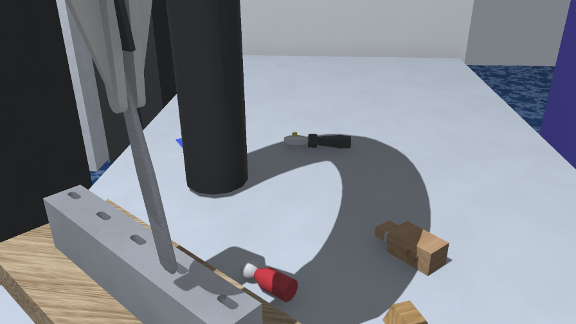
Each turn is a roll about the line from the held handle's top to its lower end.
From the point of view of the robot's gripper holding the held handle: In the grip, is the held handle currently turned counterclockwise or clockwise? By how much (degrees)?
0 deg
